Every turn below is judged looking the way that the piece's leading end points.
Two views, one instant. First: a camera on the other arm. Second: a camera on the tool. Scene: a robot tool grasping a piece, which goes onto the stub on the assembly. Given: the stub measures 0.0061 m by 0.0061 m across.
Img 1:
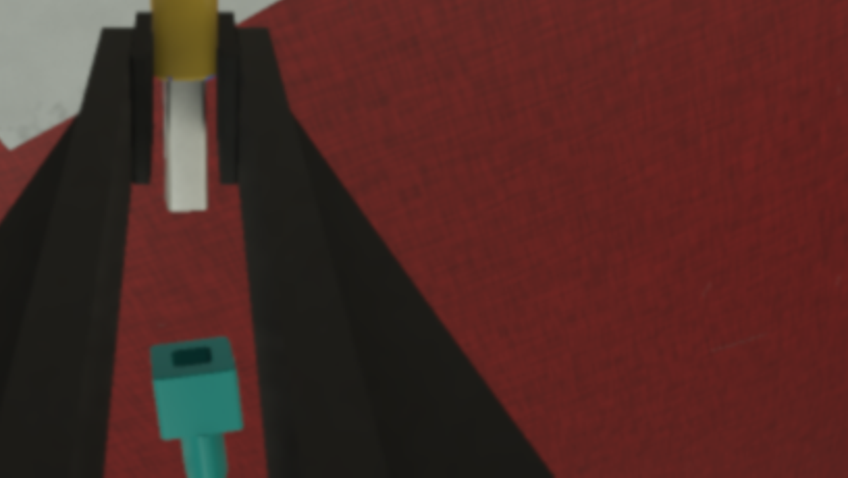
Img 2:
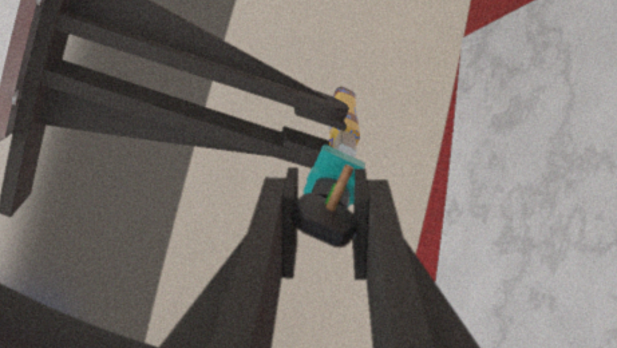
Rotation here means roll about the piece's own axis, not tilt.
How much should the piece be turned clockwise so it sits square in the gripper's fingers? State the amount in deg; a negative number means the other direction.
-23
